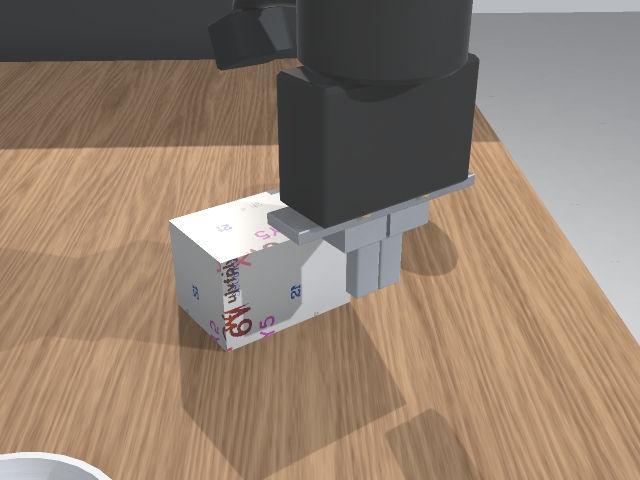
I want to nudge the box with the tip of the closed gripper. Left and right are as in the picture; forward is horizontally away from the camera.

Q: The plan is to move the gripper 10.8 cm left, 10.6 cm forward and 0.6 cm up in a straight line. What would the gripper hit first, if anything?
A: The box
